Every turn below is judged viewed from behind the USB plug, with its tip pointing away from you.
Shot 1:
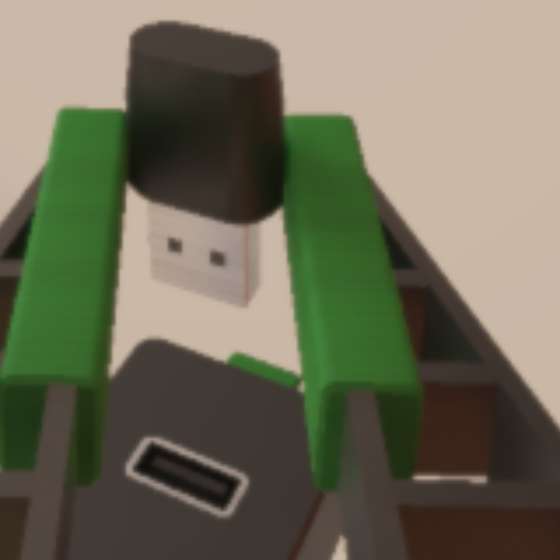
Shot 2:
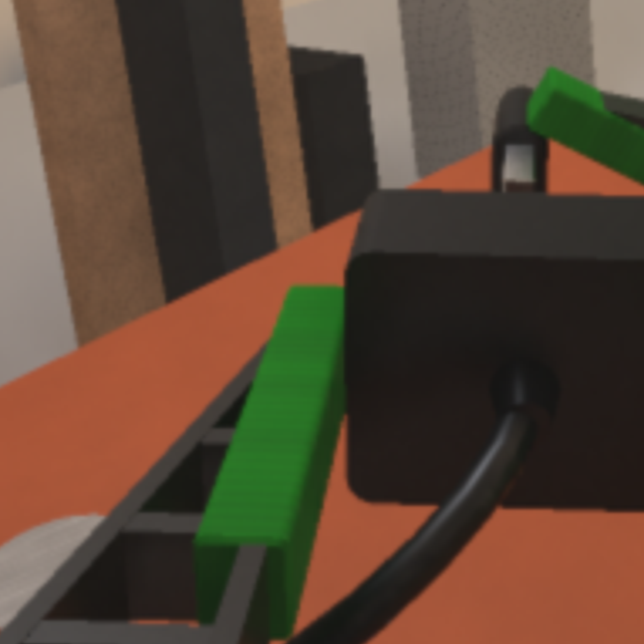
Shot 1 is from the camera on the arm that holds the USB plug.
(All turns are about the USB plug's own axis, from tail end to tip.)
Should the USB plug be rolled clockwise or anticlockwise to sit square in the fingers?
Anticlockwise
